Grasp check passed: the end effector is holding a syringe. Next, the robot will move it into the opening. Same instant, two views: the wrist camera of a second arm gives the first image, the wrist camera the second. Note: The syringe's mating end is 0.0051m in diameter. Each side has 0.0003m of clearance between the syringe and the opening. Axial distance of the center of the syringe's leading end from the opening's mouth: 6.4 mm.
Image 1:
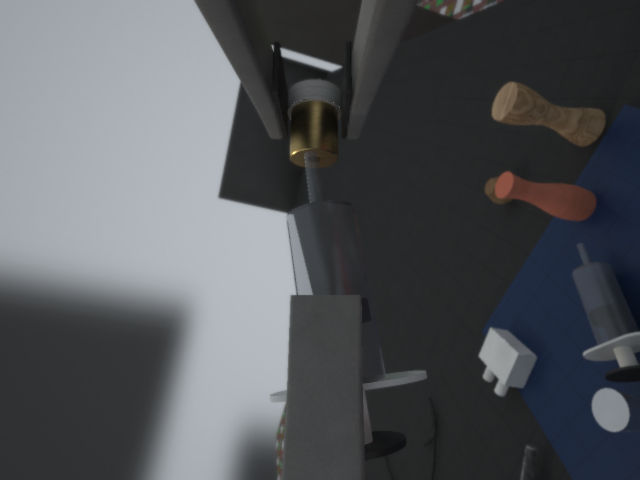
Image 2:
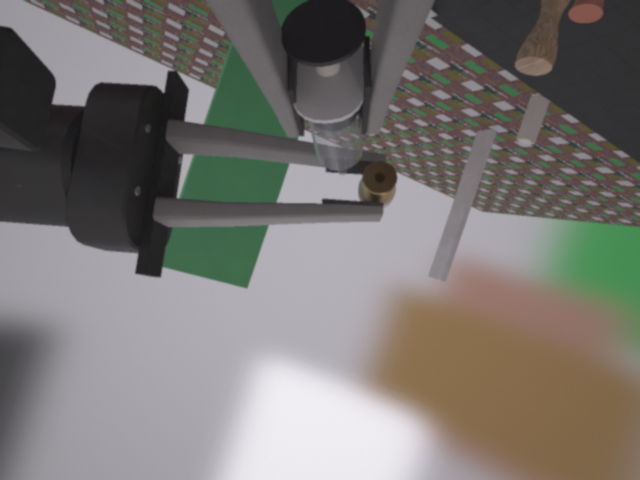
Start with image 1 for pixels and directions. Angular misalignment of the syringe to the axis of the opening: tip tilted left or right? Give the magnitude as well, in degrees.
Left, 9.0 deg
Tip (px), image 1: (310,154)

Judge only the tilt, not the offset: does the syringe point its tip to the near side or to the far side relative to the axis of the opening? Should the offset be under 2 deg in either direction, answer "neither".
Far side

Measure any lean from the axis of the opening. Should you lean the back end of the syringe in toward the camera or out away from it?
away
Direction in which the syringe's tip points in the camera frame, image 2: [0.12, 0.33, 0.94]
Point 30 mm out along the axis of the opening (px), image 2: (385,155)
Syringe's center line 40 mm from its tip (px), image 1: (330,275)

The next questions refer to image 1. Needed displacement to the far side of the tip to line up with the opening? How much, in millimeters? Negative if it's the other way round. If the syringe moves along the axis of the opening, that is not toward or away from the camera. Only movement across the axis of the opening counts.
18.9

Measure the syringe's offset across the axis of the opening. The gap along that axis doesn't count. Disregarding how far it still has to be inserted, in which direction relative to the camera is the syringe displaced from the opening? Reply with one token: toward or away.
toward
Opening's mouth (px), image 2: (379,177)
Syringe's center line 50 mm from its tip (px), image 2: (333,107)

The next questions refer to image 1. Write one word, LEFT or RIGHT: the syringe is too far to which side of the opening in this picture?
LEFT

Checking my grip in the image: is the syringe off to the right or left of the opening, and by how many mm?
Left, 1.2 mm
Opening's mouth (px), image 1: (314,159)
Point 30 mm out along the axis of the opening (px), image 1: (312,238)
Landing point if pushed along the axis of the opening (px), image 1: (310,135)
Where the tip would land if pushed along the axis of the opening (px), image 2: (342,176)
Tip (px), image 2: (342,172)
